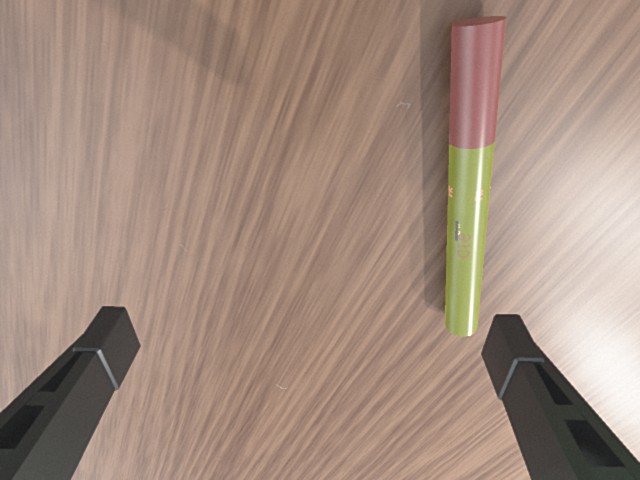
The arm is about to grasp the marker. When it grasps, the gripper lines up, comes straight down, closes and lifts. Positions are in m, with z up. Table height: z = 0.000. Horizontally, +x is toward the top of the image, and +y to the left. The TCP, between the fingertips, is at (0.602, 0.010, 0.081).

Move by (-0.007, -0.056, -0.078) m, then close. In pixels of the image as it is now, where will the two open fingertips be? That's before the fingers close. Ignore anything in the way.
(339, 207) and (555, 210)

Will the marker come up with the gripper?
Yes.

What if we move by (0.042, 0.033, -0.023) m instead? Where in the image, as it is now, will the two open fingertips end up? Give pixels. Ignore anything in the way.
(4, 143) and (365, 147)
